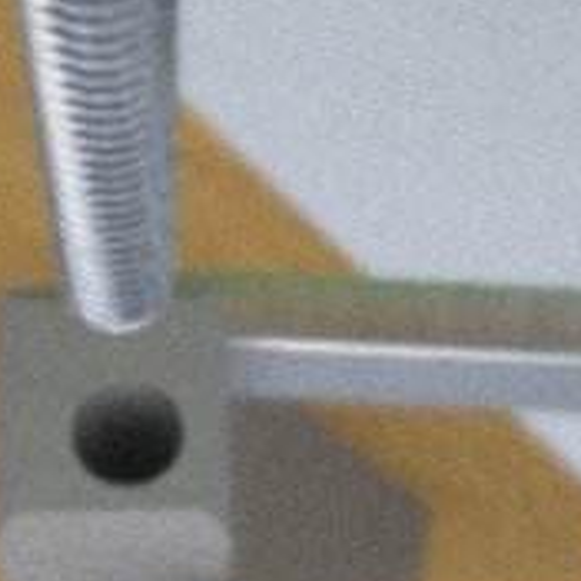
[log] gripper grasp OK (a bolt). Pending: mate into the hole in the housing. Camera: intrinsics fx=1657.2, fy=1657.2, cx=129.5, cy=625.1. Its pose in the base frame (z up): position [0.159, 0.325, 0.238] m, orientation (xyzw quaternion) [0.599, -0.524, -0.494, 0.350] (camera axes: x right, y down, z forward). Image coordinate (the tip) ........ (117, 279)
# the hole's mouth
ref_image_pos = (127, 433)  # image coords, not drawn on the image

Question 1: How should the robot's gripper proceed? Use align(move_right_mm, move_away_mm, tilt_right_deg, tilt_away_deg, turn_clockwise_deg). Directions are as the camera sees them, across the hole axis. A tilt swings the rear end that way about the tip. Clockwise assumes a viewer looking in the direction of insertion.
align(0.0, 0.0, 0, 0, 0)

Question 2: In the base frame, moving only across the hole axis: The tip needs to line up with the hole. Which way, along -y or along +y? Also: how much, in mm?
0.0 mm

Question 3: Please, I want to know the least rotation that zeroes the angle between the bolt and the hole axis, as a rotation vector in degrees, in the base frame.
[0, 0, 0]

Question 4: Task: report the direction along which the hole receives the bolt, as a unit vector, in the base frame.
[-1.00, 0.03, -0.04]

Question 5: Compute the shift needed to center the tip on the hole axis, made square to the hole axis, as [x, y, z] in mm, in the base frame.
[0.0, 0.0, 0.0]

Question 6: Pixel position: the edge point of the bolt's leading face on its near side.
(120, 332)

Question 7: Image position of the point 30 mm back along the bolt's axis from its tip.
(98, 11)

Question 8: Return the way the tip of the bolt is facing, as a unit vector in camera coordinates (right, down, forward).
[0.02, 0.24, 0.97]

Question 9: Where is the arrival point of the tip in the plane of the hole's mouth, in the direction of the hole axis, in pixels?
(127, 433)
